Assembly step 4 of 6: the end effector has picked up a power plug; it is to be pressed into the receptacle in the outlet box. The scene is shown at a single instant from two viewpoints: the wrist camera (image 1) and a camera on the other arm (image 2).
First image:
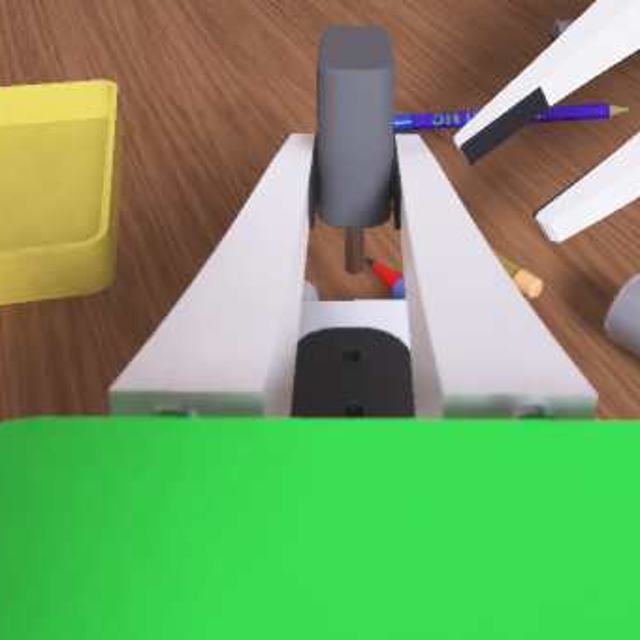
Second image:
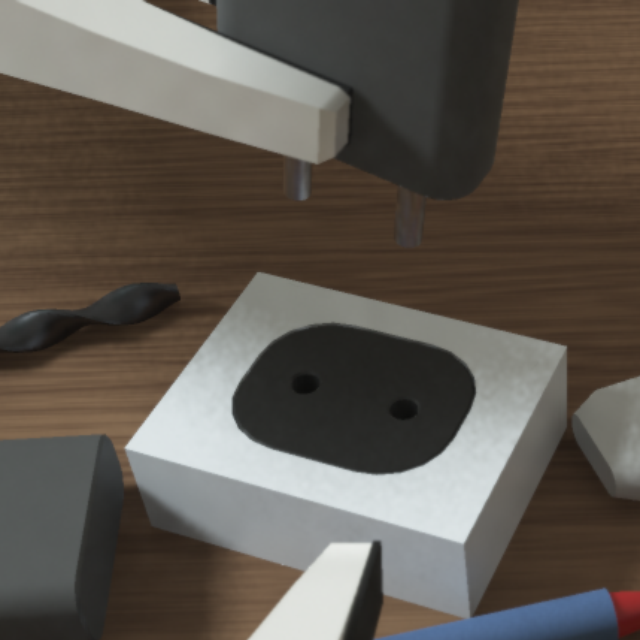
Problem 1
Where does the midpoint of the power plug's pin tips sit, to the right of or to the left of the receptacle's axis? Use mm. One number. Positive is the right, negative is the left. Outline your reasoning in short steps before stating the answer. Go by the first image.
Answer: Tip at (354, 251), receptacle at (352, 381)
Gap along the axis ≈ 39.1 mm
Pushed straight in, it lands at (351, 367)
Its miss has a component of 1.6 px to the left
Scale that way ≈ 3.8 px/mm
Offset = 1.6 / 3.8 = 0.4 mm
So: -0.4
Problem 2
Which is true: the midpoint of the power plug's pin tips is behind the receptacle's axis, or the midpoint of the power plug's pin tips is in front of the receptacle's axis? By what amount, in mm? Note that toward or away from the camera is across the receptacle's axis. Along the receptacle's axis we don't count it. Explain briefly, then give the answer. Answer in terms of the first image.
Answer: The first image: tip at (354, 251), receptacle at (352, 381)
The second image: tip at (352, 216), receptacle at (354, 395)
Let g be the gap along the axis, d the offset away from the first image's camera, and s the offset to the right in the first image
s ≈ -0.4 mm
In the first image it looks 30.1 mm out along the axis: 0.68 g + 0.73 d = 30.1
In the second image it looks 26.7 mm out along the axis: 0.72 g - 0.4 d - 0.56 s = 26.7
Solving: g = 39.3 mm, d = 4.6 mm
So: 4.6 mm behind
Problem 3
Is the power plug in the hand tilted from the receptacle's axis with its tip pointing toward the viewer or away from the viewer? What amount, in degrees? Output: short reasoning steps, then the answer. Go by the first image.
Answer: If it were straight, the power plug would be seen about 52° from end-on
It's seen about 62° from end-on
Its rear end leans 62 - 52 = 10° away from the viewer, so its tip points toward the viewer
So: 10° toward
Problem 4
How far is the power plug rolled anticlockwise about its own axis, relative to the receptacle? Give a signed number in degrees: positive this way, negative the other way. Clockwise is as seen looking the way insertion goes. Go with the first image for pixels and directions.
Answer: -3
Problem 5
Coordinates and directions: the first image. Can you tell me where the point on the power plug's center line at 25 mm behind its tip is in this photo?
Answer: (355, 154)
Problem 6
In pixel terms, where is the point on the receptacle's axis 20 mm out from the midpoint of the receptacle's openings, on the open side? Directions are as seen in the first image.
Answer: (354, 324)
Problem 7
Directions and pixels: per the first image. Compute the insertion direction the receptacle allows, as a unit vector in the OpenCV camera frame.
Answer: [-0.02, 0.85, 0.52]
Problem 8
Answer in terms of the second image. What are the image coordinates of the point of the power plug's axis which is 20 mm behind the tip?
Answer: (358, 107)
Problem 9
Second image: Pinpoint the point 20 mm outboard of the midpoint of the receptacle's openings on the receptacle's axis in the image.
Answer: (339, 307)
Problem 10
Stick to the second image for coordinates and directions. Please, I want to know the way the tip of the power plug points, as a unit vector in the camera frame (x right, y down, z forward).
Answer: [-0.15, 0.57, 0.81]
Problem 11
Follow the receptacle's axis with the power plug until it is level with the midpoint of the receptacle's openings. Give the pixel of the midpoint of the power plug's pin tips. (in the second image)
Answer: (378, 400)
